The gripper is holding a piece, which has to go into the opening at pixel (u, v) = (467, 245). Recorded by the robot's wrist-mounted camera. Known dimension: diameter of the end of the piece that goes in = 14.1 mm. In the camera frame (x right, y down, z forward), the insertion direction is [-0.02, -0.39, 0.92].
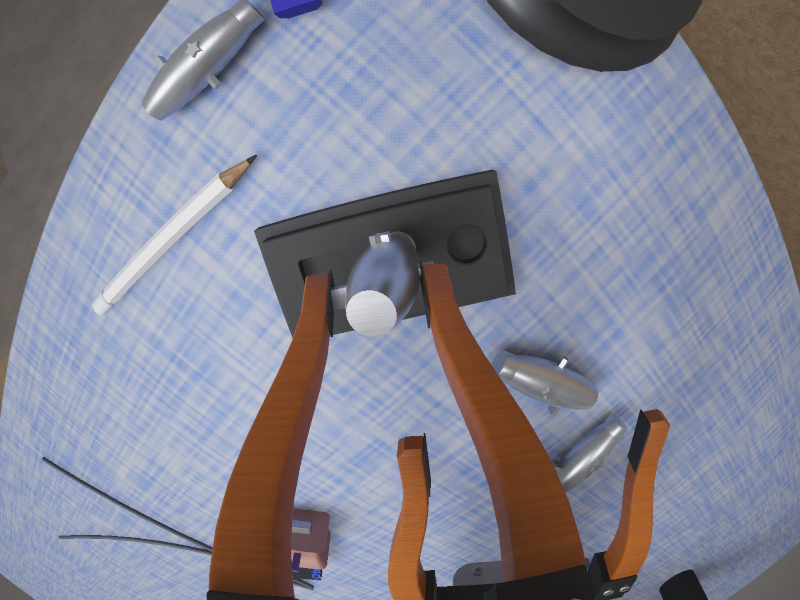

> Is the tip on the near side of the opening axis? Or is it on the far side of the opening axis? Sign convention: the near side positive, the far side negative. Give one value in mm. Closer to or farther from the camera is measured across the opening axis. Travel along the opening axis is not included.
10

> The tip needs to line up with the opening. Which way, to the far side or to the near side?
far side

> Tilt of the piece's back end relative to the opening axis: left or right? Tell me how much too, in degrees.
left, 7 deg

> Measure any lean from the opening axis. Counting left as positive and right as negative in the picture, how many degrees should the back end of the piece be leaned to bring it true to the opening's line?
-7°

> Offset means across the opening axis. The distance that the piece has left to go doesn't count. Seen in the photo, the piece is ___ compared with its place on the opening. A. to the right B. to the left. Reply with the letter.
B

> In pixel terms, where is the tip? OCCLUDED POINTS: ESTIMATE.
[398, 248]

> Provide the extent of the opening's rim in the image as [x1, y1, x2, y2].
[448, 226, 486, 263]

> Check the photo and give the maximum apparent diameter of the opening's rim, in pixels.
39 px

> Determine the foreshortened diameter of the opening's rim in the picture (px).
37 px

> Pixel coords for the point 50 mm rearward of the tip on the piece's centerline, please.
[377, 297]

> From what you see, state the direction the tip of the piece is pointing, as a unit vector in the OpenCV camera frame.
[0.11, -0.39, 0.91]

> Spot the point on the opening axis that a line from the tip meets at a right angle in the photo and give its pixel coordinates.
[469, 248]

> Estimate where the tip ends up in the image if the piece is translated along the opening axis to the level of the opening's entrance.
[398, 244]

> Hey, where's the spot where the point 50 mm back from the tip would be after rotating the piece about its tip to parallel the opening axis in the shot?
[400, 298]

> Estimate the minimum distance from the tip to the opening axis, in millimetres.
28 mm
